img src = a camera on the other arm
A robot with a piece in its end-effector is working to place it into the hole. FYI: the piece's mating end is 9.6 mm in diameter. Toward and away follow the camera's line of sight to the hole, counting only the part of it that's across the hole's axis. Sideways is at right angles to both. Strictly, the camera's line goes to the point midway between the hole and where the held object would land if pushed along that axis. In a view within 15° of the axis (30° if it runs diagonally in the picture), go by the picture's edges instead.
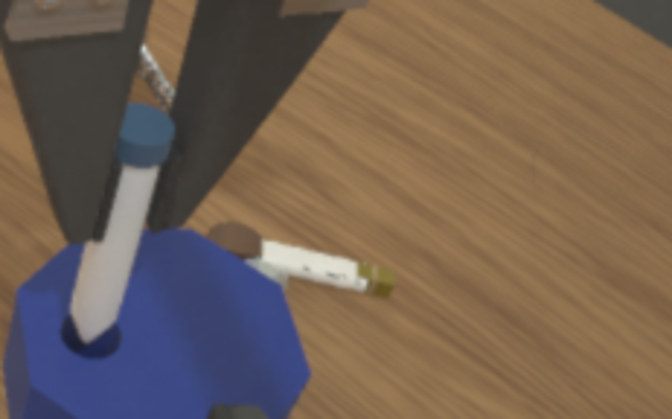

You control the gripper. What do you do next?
It's lined up and straight, so guide it straight in.
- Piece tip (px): (86, 337)
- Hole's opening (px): (91, 334)
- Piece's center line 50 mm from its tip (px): (133, 157)
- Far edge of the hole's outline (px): (97, 311)
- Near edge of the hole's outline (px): (84, 358)
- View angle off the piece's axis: 40°
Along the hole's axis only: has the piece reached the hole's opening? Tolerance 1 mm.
Yes
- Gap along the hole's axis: 0.2 mm
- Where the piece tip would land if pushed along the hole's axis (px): (86, 337)
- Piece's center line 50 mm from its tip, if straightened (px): (133, 158)
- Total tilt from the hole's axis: 0°
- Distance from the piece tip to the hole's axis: 1.4 mm
